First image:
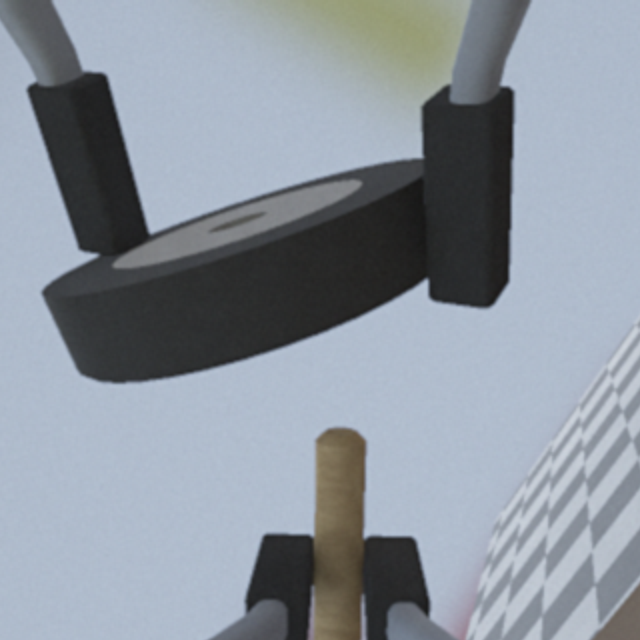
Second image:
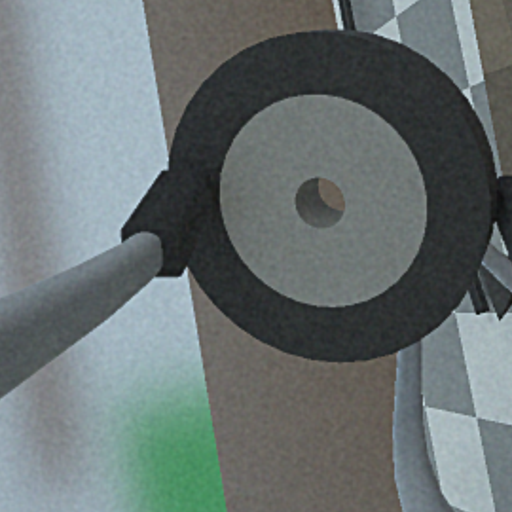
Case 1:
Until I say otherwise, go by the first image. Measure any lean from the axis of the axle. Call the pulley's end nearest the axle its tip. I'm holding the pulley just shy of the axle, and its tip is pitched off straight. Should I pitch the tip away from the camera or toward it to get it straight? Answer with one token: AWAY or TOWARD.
TOWARD

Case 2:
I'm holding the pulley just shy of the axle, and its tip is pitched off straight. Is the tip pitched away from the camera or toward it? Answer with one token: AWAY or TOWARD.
AWAY

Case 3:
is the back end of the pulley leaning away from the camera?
no

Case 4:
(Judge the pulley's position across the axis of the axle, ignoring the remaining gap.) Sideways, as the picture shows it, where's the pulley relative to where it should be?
Too far left

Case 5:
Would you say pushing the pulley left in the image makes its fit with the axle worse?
Yes

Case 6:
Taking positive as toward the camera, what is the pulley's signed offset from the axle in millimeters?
-1.9 mm

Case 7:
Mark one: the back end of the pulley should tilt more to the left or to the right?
right

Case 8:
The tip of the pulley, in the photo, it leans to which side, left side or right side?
right

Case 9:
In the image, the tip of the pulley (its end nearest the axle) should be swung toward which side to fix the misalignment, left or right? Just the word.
left
